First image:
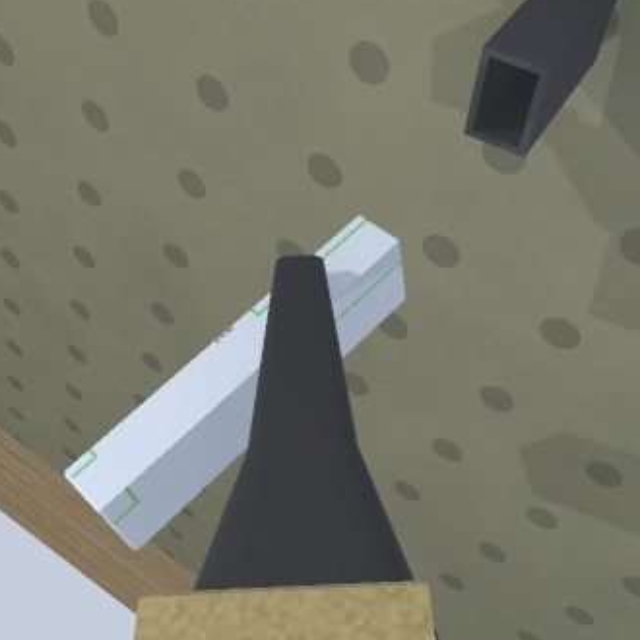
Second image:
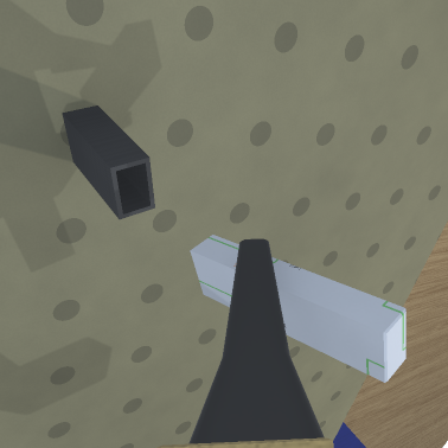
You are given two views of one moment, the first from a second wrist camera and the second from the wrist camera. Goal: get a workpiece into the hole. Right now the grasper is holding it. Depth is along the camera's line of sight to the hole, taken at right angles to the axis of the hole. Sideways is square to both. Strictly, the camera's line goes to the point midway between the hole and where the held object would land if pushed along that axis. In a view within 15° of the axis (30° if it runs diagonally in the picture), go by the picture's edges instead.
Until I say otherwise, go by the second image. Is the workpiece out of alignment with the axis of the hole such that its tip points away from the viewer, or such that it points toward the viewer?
Away
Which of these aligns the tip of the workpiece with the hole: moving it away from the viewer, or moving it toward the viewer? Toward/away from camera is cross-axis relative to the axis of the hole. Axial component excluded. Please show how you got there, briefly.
The second image: tip at (206, 264), hole at (134, 189)
The first image: tip at (384, 256), hole at (504, 103)
Let g be the gap along the axis, d the offset away from the second image's camera, and s the offset to the right in the second image
s ≈ 1.3 mm
In the second image it looks 29.9 mm out along the axis: 0.62 g + 0.79 d = 29.9
In the first image it looks 32.4 mm out along the axis: 0.59 g - 0.52 d + 0.62 s = 32.4
Solving: g = 51.4 mm, d = -2.5 mm
Answer: Away
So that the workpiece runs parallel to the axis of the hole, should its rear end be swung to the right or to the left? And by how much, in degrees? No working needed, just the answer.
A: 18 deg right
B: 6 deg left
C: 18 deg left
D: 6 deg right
C
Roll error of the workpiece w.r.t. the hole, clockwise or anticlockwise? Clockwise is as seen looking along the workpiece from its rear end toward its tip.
Anticlockwise
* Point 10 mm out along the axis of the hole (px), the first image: (484, 127)
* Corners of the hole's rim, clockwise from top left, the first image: (489, 56), (539, 74), (518, 148), (472, 130)
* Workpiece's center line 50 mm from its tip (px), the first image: (169, 451)
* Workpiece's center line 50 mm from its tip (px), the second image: (345, 324)
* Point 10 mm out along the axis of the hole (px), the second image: (146, 203)
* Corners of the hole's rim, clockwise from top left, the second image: (115, 171), (145, 162), (150, 205), (123, 214)
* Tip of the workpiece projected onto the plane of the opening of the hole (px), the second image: (133, 182)
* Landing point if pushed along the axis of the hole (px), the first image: (501, 114)
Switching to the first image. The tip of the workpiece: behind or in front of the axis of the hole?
Behind
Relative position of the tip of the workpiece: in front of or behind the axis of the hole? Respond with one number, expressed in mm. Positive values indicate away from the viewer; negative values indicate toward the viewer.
2.5
